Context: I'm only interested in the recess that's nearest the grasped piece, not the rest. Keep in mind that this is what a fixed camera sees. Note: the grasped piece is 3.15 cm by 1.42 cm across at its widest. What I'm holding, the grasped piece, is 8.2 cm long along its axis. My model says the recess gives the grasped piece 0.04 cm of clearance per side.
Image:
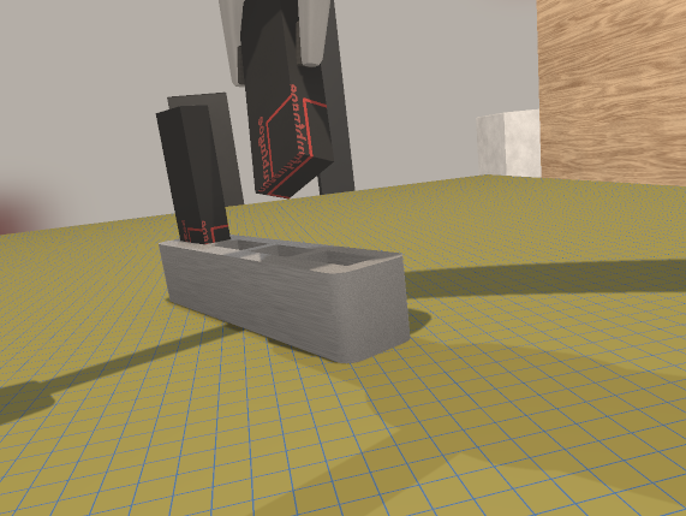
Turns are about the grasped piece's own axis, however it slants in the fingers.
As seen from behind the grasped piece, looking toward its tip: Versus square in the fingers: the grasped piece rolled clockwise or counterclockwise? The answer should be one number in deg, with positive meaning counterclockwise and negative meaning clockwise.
-3.9
